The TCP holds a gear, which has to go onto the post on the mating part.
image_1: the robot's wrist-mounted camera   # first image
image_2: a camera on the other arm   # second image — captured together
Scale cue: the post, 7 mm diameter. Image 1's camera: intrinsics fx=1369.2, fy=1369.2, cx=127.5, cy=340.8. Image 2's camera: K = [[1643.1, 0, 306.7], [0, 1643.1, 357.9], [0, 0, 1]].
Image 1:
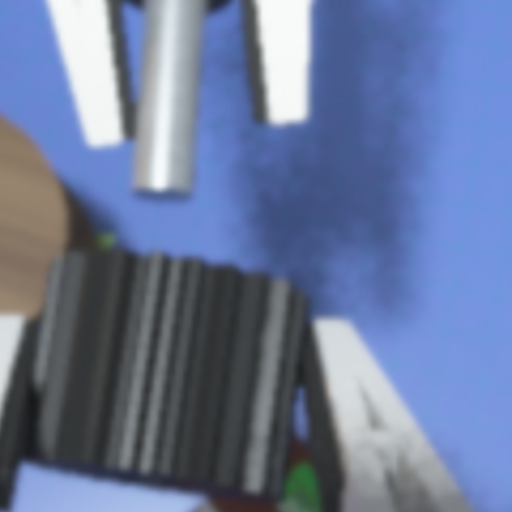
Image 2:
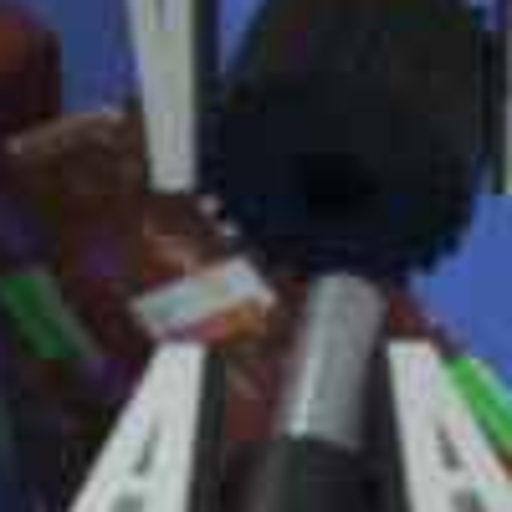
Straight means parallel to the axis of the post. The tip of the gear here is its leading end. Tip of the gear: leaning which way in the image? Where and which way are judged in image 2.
Left
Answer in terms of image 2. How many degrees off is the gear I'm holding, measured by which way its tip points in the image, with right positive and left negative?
-4°
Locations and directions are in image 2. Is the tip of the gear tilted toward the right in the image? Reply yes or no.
no
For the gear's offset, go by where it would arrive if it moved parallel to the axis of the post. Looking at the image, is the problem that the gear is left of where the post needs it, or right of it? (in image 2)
It's left of it.
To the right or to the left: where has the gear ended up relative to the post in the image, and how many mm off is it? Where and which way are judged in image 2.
To the left, 3.7 mm
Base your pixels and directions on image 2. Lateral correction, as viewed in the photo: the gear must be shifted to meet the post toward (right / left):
Right
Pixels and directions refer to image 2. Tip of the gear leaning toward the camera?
No
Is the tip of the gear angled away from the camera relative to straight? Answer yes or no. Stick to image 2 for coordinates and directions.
yes
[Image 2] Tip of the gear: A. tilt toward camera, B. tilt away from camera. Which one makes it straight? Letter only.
A
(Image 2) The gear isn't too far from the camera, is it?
No, it isn't.
